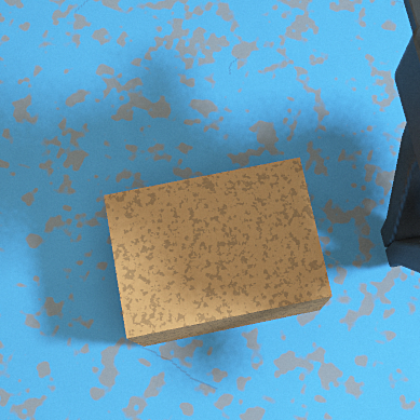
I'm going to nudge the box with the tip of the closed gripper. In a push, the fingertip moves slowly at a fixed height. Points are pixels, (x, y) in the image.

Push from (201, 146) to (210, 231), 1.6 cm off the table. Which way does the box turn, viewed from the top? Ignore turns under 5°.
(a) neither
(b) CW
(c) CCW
a
